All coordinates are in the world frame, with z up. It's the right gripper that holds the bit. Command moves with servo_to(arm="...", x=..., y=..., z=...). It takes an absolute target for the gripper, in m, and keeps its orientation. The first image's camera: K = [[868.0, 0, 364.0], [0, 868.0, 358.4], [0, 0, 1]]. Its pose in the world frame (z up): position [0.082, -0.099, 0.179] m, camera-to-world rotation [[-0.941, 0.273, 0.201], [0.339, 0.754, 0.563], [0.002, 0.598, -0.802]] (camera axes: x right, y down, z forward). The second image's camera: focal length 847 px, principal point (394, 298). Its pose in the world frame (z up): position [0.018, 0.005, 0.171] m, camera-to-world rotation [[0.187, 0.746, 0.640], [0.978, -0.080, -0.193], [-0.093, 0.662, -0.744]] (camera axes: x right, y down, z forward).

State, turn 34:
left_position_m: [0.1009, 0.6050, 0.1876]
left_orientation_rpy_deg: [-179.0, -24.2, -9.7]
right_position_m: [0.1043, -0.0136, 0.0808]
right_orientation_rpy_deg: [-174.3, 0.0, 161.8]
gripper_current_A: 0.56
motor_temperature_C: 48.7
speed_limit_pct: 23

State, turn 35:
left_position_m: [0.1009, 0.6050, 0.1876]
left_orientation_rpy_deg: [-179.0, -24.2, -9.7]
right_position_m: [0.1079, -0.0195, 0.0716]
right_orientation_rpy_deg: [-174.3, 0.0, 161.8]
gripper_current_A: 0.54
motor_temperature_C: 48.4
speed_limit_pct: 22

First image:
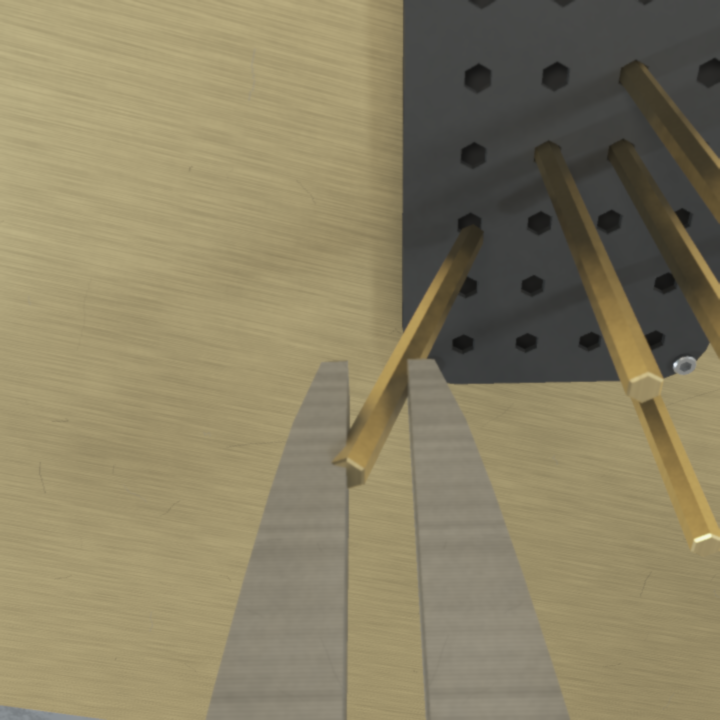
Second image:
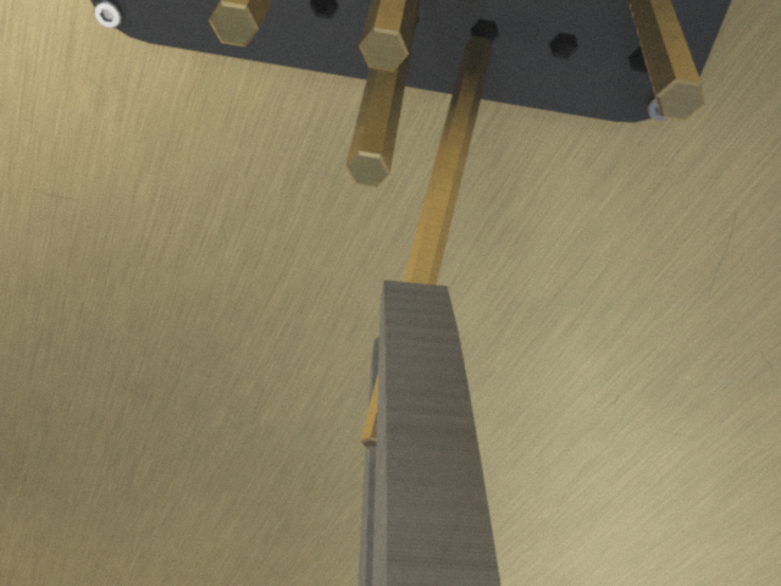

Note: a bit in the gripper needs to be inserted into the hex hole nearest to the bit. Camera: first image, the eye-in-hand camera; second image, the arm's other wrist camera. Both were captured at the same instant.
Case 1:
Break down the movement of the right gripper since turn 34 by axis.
[0.0036, -0.0059, -0.0092]

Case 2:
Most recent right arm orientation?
[-174.3, 0.0, 161.8]

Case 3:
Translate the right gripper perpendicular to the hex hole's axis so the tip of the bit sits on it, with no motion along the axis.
servo_to(arm="right", x=0.1082, y=-0.0187, z=0.0716)

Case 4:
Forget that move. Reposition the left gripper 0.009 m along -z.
servo_to(arm="left", x=0.1009, y=0.6050, z=0.1786)
